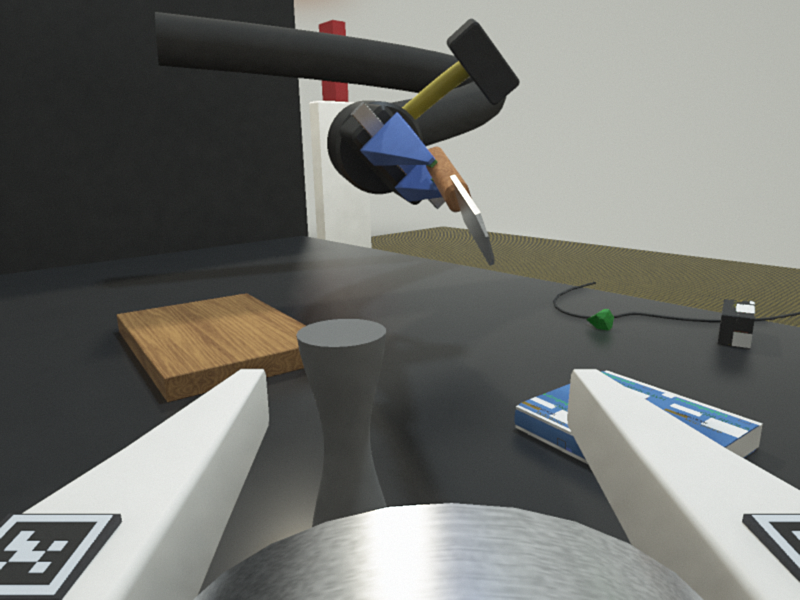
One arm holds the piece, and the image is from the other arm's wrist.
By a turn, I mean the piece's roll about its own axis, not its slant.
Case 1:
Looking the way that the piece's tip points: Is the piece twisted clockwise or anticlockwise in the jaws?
anticlockwise
